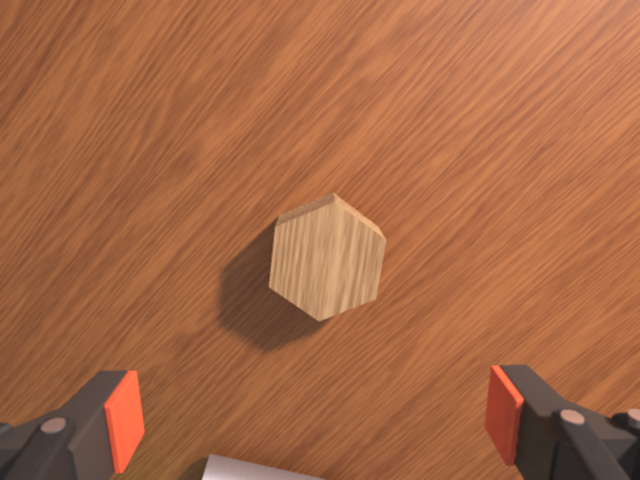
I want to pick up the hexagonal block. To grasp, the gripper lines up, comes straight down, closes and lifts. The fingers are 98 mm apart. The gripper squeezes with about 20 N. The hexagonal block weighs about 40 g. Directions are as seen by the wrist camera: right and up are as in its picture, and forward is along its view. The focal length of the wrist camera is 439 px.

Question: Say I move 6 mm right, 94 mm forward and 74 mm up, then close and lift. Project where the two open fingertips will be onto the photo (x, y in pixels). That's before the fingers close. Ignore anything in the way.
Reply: [229, 182] and [427, 181]

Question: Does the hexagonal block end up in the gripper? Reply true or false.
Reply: false

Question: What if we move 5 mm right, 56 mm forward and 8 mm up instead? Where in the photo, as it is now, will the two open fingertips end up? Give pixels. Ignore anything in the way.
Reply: [209, 331] and [448, 328]

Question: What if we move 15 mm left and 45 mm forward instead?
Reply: [148, 358] and [402, 354]

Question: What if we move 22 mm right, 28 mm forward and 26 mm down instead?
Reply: [236, 446] and [518, 441]

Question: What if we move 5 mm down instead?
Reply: [141, 418] and [486, 413]

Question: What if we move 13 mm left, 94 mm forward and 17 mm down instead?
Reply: [192, 365] and [389, 362]

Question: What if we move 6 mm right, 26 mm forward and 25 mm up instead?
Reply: [190, 301] and [476, 298]
